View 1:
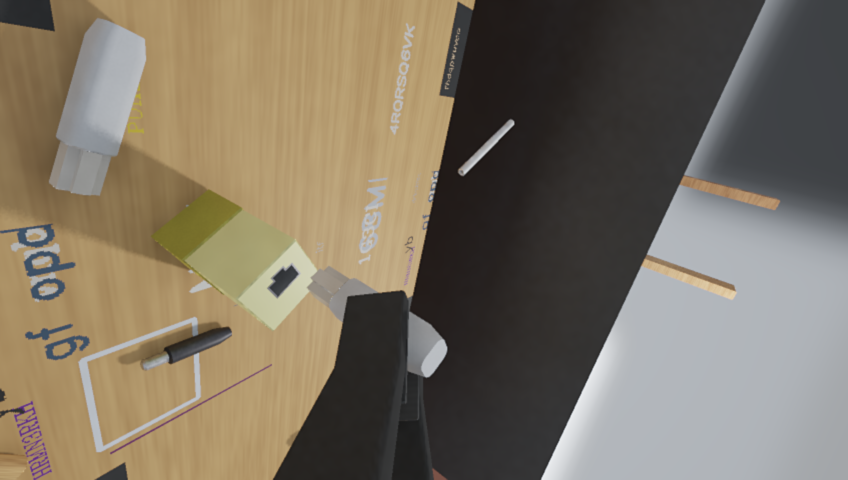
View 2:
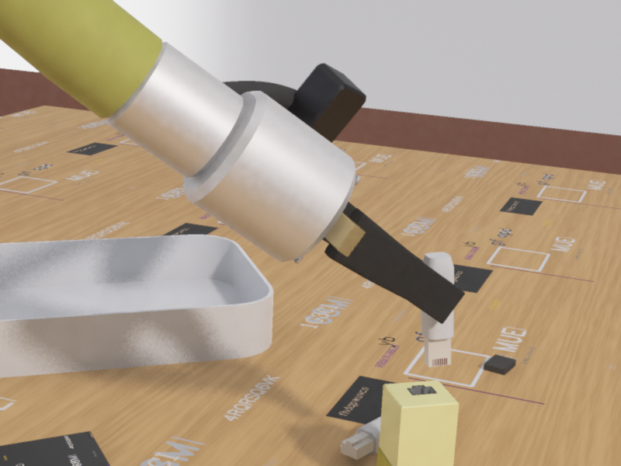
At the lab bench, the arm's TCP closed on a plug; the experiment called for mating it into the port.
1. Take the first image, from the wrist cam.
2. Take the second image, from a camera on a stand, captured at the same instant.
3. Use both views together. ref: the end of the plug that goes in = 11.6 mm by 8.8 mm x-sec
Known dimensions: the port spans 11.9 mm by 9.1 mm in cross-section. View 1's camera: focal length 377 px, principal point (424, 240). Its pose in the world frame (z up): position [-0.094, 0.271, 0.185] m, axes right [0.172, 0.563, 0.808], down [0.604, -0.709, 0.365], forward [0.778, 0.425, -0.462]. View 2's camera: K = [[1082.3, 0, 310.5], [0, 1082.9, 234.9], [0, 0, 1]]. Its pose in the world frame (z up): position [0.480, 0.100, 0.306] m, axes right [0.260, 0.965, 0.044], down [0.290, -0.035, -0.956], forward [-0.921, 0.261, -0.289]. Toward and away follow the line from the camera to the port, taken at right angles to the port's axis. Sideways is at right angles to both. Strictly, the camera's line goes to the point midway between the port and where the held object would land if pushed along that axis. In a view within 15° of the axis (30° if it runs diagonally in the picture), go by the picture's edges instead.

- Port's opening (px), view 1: (284, 280)
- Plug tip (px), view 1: (320, 280)
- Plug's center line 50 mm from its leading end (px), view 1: (420, 348)
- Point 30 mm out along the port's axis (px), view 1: (338, 315)
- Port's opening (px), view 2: (421, 390)
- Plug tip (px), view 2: (437, 364)
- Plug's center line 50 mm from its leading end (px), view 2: (437, 266)
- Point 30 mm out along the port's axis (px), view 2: (426, 334)
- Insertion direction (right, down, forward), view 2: [-0.04, 0.96, 0.29]
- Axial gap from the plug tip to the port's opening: 14 mm
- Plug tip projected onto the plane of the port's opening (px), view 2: (435, 389)
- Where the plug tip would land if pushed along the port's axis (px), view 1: (297, 266)

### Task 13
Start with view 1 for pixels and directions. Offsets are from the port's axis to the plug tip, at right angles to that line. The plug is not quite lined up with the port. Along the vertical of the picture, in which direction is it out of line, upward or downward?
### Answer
Upward

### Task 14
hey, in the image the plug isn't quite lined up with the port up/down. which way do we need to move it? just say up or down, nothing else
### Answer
down

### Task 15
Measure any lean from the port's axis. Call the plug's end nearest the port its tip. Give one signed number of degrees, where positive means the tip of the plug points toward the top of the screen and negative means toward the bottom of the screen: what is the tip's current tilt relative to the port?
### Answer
2.2

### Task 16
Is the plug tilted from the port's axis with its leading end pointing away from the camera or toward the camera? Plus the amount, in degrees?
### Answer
Away, 4.4 deg

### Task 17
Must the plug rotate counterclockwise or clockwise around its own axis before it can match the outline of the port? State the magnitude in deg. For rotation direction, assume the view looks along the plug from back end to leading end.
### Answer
Counterclockwise, 1.1 deg

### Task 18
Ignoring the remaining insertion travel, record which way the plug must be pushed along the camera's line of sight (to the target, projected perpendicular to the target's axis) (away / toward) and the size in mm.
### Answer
Toward, 1 mm

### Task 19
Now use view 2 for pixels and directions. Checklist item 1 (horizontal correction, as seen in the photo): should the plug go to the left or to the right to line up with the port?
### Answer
Left

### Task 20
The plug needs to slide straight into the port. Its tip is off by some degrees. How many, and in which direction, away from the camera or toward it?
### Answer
2.4 degrees, toward the camera.

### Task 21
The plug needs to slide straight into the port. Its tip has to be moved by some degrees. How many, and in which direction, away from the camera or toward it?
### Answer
2.4 degrees, away from the camera.
